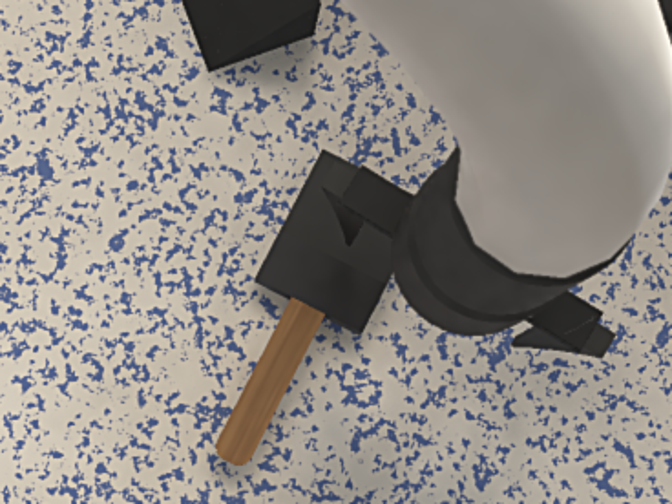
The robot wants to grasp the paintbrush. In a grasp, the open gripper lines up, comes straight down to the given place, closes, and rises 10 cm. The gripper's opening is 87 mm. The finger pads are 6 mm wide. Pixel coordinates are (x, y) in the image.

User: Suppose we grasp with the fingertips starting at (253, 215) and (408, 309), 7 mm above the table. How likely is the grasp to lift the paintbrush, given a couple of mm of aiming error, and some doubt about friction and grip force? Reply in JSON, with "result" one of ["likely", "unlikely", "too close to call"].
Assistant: {"result": "likely"}
